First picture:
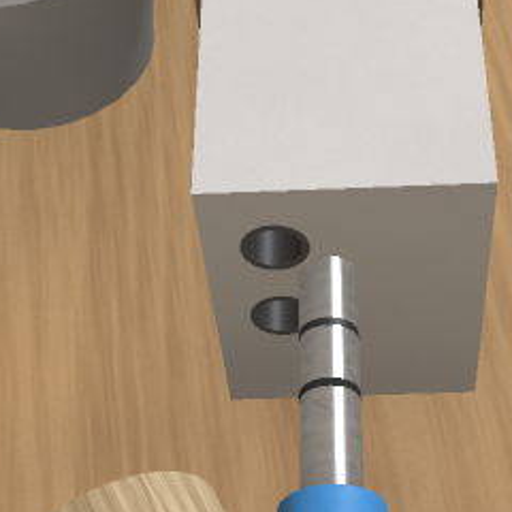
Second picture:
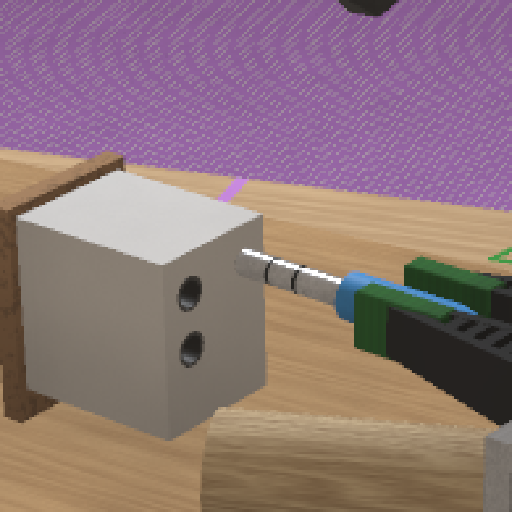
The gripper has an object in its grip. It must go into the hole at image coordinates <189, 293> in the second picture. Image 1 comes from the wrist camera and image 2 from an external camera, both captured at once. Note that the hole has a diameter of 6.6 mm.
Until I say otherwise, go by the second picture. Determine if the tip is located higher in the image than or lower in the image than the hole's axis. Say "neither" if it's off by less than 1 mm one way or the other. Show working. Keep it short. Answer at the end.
Tip at (241, 260), hole at (189, 293)
Gap along the axis ≈ 9.7 mm
Pushed straight in, it lands at (207, 250)
Its miss has a component of 46.8 px up in the image
Scale that way ≈ 4.53 px/mm
Offset = 46.8 / 4.53 = 10.3 mm
Answer: Higher
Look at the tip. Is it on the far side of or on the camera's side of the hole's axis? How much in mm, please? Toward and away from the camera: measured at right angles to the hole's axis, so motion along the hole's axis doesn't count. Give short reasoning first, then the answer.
The second picture: tip at (241, 260), hole at (189, 293)
The first picture: tip at (327, 267), hole at (275, 247)
Let g be the gap along the axis, d the offset away from the second picture's camera, and s the offset downward in the second picture
s ≈ -10.3 mm
In the second picture it looks 8.5 mm out along the axis: 0.8 g + 0.6 d + 0.01 s = 8.5
In the first picture it looks 5.8 mm across the axis (right is positive): 0.89 d - 0.45 s = 5.8
Solving: g = 9.8 mm, d = 1.3 mm
Answer: Far side, 1.3 mm
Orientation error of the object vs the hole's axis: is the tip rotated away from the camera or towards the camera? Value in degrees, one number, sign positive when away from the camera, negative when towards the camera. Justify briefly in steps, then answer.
If it were straight, the object would be seen about 54° from end-on
It's seen about 54° from end-on
Its tail end leans 54 - 54 = 0°
Answer: 0
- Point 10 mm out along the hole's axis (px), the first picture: (274, 315)
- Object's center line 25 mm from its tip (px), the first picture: (331, 466)
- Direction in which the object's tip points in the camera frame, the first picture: [-0.02, -0.85, 0.52]
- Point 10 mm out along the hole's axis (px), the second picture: (224, 305)
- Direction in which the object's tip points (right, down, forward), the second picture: [-0.79, -0.26, 0.55]
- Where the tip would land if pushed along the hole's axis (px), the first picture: (326, 200)
